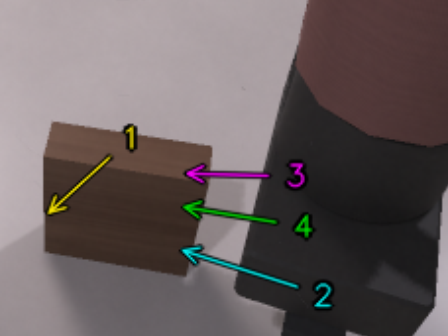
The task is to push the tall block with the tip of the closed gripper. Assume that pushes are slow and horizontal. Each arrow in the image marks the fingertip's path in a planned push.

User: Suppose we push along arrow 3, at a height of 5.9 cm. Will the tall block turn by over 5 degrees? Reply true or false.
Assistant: false

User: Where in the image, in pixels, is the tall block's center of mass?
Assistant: (122, 202)

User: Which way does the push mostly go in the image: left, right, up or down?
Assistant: left

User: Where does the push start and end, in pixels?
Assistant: From (268, 175) to (187, 173)
